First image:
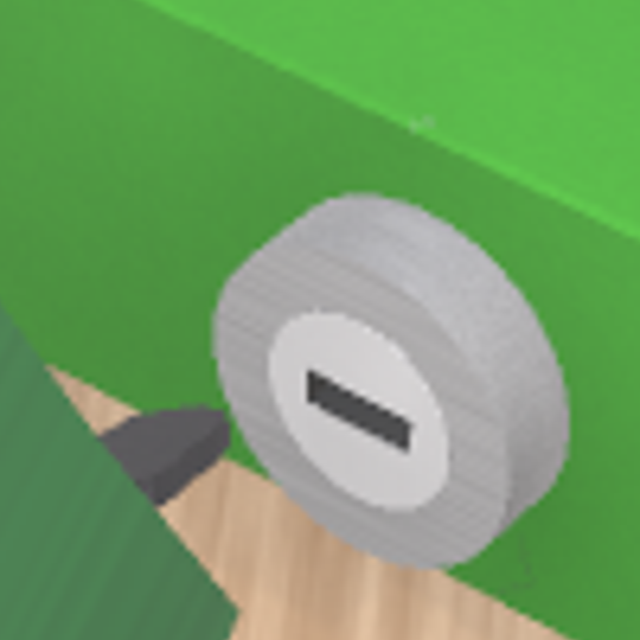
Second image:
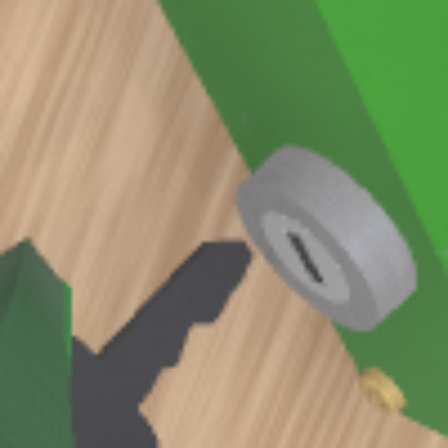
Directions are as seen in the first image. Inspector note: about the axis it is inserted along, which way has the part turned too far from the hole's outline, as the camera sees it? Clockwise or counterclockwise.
counterclockwise
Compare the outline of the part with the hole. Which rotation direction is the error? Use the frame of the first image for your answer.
Counterclockwise
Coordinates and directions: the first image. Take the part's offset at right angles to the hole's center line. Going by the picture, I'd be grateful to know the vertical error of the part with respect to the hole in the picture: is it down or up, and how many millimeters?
Up, 4.6 mm
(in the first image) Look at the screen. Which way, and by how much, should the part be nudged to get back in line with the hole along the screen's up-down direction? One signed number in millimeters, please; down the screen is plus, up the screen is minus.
+4.6 mm
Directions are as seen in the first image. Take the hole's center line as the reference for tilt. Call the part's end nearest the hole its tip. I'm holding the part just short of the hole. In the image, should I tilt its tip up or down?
Up
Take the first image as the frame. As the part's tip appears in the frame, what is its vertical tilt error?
Tip tilted down
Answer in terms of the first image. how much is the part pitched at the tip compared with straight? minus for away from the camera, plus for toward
-6°
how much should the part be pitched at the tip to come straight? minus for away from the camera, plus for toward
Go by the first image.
+6°
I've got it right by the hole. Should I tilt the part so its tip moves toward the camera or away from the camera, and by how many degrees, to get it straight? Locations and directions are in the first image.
Tip toward the camera, 6°
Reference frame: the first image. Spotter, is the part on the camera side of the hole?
No
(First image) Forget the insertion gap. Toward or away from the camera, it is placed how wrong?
Too far away from the camera
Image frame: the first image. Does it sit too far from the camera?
Yes.
